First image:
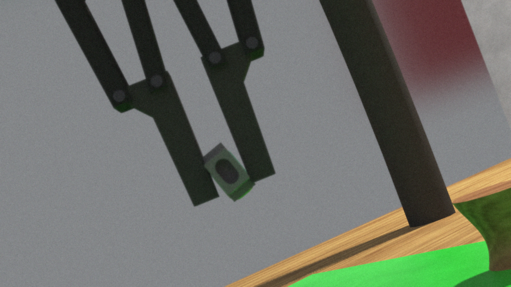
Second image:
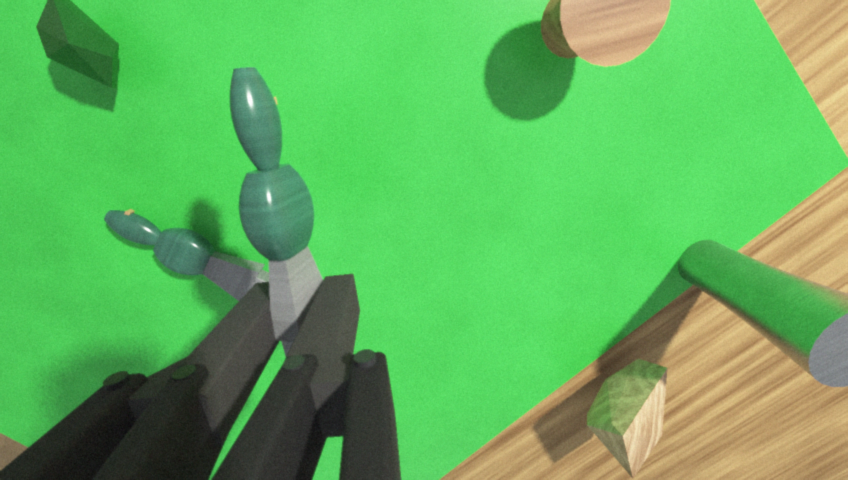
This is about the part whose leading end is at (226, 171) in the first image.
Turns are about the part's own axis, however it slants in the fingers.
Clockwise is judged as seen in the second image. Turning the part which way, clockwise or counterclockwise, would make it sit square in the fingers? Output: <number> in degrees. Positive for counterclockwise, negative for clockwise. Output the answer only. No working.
18
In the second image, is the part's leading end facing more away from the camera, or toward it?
Away
